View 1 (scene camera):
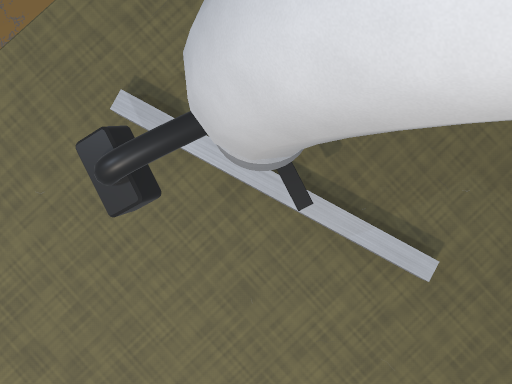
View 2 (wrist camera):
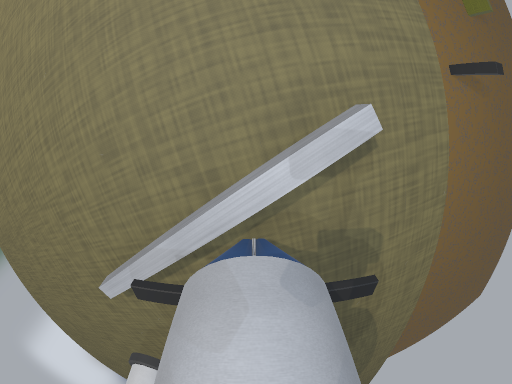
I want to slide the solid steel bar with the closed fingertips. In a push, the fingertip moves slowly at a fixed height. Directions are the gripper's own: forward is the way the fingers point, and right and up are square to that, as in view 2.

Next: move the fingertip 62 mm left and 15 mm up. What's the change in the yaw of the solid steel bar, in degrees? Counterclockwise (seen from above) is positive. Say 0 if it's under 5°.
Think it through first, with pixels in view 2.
The push goes from [253, 243] to [160, 222].
In view 2, it goes mostly left.
The center of mass is at [193, 231].
The push's line passes through the center of mass.
Pushing left, through the center of mass, slides it with almost no turn.
Answer: 0
